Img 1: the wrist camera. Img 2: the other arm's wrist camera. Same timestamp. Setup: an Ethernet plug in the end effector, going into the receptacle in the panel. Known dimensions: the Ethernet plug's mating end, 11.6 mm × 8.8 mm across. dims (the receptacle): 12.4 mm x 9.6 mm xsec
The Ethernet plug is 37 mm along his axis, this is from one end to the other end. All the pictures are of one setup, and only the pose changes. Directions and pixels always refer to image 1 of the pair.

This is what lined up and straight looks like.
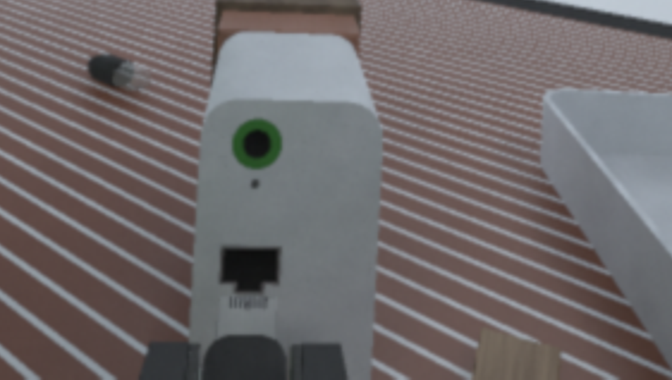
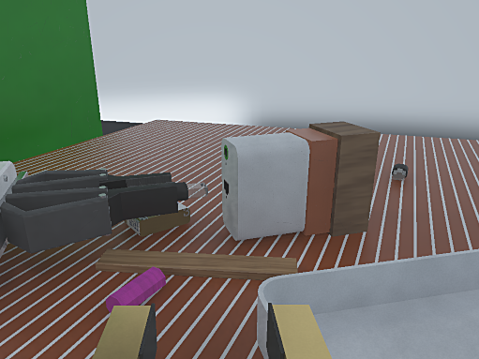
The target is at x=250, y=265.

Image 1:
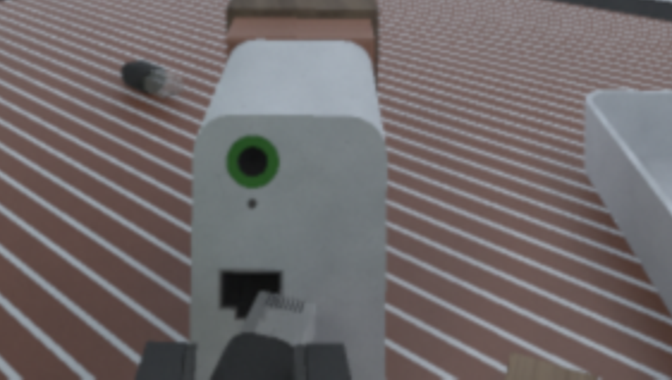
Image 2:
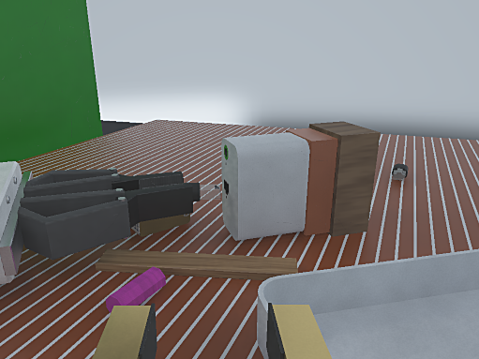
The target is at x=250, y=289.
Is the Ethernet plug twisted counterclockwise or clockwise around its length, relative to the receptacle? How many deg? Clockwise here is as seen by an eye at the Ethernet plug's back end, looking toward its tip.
2° clockwise

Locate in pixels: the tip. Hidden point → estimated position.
x=287, y=312

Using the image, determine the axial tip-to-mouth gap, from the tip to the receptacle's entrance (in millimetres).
7.2

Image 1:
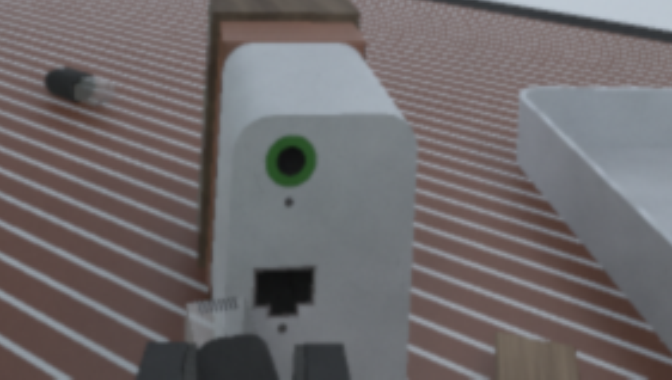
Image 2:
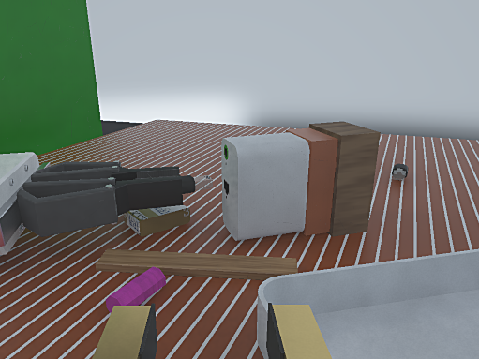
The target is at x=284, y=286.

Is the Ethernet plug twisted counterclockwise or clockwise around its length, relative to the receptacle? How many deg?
0°

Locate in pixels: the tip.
x=214, y=315

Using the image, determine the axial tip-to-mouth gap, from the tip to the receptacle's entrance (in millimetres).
8.9

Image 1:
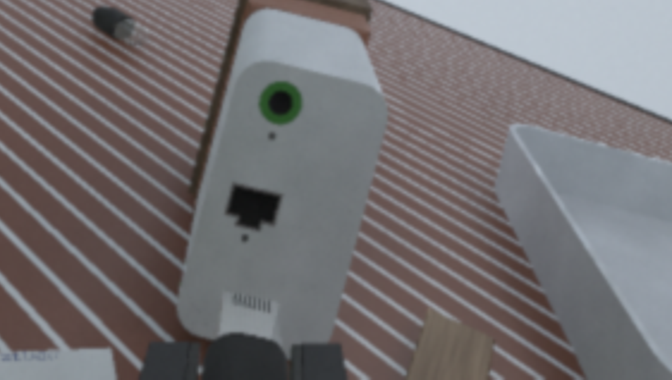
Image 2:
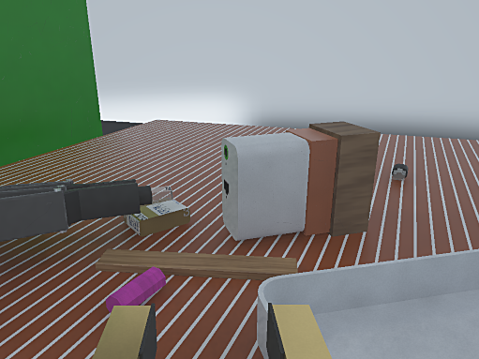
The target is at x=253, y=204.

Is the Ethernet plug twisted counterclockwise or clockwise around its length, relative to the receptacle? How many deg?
0°

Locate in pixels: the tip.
x=247, y=312

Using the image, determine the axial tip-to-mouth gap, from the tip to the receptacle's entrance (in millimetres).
42.3

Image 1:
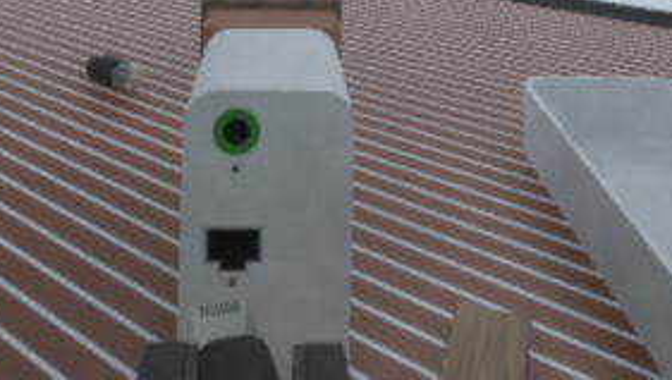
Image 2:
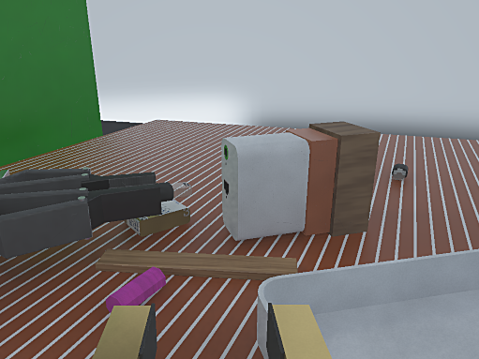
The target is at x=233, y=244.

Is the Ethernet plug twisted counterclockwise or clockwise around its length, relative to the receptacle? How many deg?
2° clockwise

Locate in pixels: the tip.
x=217, y=319

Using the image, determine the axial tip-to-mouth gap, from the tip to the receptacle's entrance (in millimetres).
28.8

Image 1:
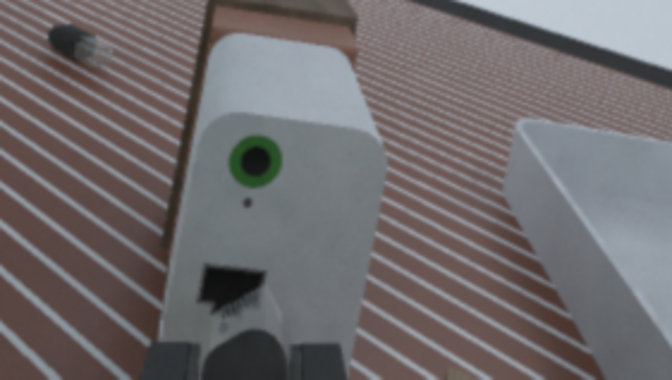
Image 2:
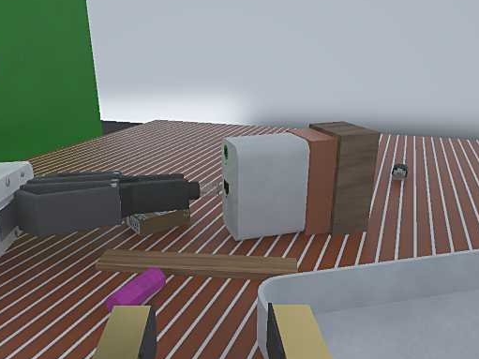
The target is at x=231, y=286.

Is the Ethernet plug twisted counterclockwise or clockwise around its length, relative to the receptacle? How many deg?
38° counterclockwise

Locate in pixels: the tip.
x=248, y=312

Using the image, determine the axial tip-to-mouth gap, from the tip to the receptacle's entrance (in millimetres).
7.5
